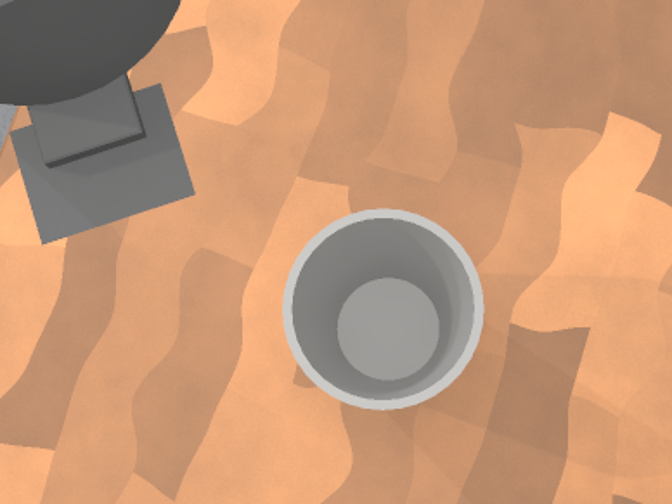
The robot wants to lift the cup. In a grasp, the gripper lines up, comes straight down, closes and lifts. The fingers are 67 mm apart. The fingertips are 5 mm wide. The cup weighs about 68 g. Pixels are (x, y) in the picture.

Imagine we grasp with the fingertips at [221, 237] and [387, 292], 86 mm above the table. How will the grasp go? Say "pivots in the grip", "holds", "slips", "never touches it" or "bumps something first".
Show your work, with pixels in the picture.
Way in: clear.
The fingers overlap it by 16 mm from their tips.
Width at the pads: 6 mm
Once gripped, the pads press on it about 5° from head-on.
Weight: about 68 g
Center of mass: [386, 320], 34 mm horizontally from the middle of where it's gripped
The pads can hold that.
Answer: holds
